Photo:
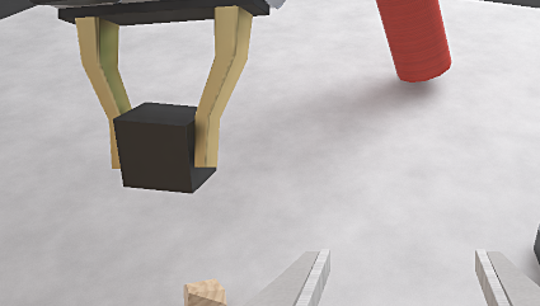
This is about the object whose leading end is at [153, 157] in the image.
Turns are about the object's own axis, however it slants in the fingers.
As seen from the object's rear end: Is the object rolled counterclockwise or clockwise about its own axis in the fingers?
Counterclockwise

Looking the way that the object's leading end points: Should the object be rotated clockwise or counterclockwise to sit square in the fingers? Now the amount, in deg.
8 degrees clockwise

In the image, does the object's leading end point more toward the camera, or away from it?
Toward

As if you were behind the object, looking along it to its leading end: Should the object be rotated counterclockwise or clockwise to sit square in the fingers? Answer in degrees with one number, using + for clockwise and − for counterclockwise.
8
